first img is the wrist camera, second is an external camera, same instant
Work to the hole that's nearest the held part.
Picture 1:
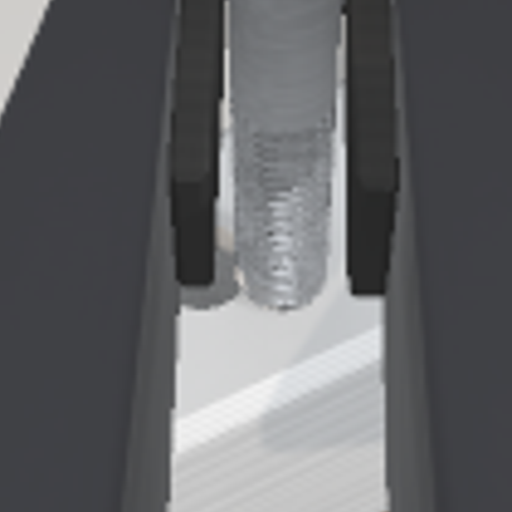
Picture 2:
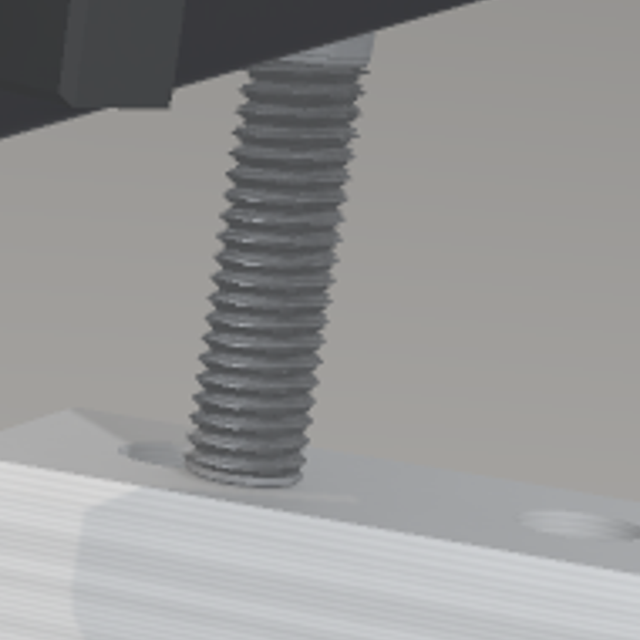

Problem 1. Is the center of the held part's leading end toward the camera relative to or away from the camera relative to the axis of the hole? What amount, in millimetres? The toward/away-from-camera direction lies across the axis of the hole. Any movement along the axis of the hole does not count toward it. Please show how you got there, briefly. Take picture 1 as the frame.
Picture 1: tip at [280, 271], hole at [201, 265]
Picture 2: tip at [242, 474], hole at [179, 455]
Let g be the gap along the axis, d the offset away from picture 1's camera, and s the offset to the right in picture 1
s ≈ 6.7 mm
In picture 1 it looks -1.1 mm out along the axis: 0.49 g + 0.87 d - 0.04 s = -1.1
In picture 2 it looks -0.7 mm out along the axis: 0.98 g + 0.14 d - 0.13 s = -0.7
Solving: g = 0.3 mm, d = -1.1 mm
Final answer: toward, 1.1 mm
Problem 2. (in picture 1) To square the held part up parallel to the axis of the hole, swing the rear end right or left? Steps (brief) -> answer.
Tip at [280, 271]
30 mm back along its center line: [284, 57]
If it were straight, that would be at [271, 56]
The difference has a component of 12.1 px right
At about 14.13 px/mm, that's 12.1 / 14.13 = 0.9 mm
Its rear end leans asin(0.9 / 30) = 2° that way, so its tip points left
Final answer: left
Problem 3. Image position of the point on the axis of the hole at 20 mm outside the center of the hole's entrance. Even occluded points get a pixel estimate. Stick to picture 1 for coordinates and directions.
[186, 132]
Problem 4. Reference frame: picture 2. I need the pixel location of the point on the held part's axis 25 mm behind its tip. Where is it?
[304, 74]
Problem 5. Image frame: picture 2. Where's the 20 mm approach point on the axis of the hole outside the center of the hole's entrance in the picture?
[219, 146]
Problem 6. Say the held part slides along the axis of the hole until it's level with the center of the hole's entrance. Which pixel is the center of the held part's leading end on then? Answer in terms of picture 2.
[242, 478]
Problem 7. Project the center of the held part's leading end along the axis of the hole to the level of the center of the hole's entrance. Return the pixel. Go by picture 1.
[280, 272]
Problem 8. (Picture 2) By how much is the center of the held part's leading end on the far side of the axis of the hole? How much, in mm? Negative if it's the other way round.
-5.3
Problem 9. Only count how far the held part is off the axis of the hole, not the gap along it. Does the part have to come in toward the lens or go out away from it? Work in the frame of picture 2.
out
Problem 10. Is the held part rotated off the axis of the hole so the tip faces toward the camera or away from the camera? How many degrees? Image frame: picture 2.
away, 1°
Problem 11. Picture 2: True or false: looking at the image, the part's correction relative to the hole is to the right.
False
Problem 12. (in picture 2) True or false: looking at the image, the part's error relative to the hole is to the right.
True
